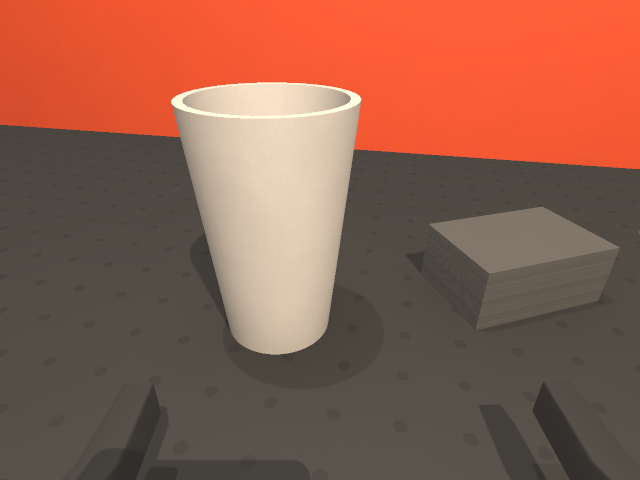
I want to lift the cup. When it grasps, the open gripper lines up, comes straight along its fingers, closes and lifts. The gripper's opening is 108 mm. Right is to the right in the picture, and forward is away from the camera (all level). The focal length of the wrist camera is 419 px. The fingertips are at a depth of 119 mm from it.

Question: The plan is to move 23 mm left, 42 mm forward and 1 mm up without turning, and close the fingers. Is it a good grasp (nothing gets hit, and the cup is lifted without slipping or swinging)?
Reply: No

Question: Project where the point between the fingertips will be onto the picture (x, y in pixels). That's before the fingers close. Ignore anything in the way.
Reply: (279, 303)

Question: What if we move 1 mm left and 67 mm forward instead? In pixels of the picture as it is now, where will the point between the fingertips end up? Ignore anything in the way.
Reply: (336, 269)

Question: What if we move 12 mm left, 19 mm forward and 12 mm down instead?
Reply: (309, 376)

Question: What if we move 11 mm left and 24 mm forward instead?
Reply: (312, 339)

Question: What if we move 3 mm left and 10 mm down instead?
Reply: (336, 420)

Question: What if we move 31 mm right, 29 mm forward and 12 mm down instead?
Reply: (428, 354)

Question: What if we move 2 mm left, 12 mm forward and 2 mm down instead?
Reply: (339, 370)
